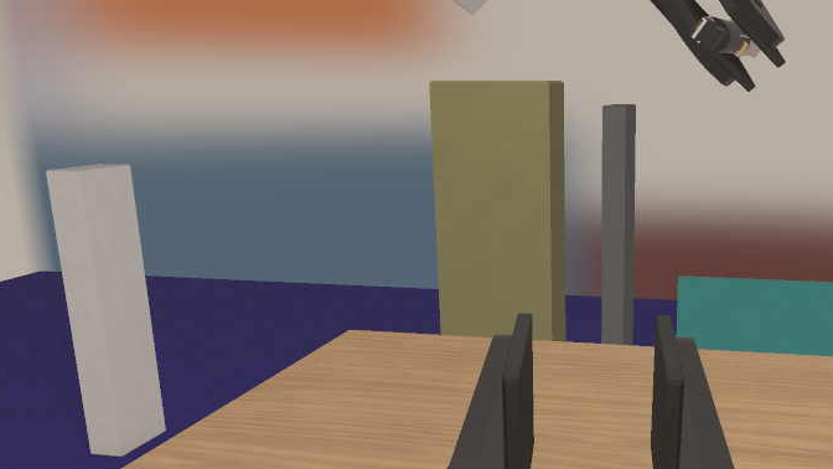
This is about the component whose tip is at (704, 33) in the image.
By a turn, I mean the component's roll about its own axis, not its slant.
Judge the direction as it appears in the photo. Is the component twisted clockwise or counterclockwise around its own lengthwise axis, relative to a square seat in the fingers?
Counterclockwise

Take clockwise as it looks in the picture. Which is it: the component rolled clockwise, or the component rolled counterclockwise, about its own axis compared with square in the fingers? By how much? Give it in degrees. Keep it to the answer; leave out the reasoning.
14° counterclockwise
